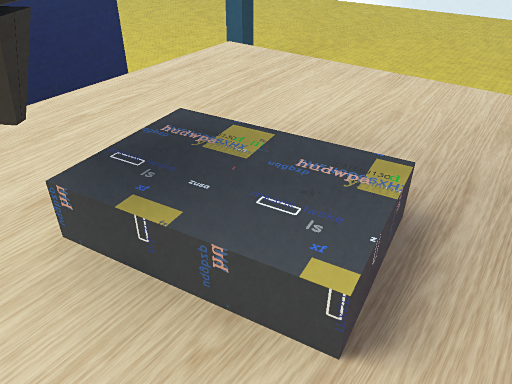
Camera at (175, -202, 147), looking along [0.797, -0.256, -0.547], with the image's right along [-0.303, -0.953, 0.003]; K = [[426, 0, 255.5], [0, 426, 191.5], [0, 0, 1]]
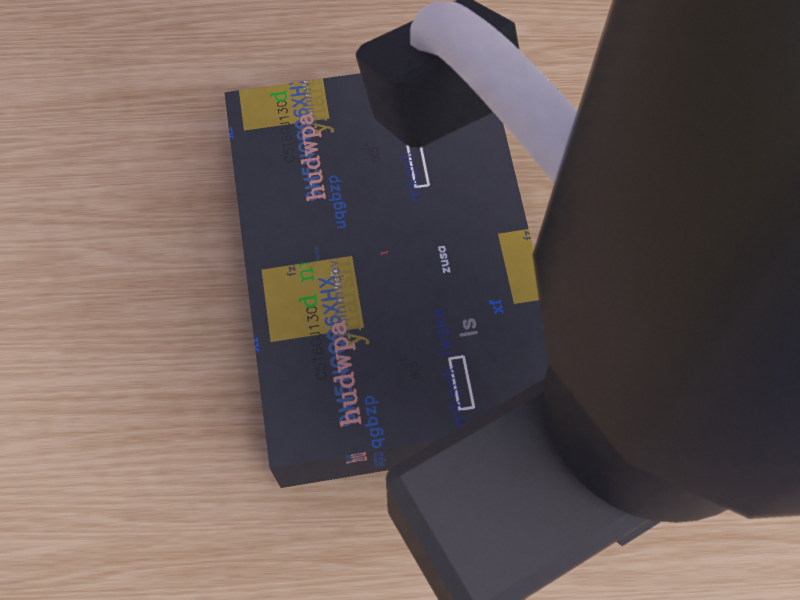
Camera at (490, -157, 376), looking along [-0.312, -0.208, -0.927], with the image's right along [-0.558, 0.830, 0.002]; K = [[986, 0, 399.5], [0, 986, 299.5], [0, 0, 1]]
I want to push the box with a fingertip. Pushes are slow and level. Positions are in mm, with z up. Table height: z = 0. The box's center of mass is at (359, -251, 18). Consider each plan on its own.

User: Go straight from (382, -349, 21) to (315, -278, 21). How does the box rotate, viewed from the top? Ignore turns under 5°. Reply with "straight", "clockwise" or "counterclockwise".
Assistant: clockwise

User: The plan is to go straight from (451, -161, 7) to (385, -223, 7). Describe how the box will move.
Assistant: It slides along with almost no turn.

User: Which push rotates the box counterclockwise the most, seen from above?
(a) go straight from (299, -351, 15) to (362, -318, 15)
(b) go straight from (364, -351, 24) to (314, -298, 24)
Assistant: (a)

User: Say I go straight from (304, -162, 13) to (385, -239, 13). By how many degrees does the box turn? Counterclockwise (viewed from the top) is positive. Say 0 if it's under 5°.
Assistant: -27

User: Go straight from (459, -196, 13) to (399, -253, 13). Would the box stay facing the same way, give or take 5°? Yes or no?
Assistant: No
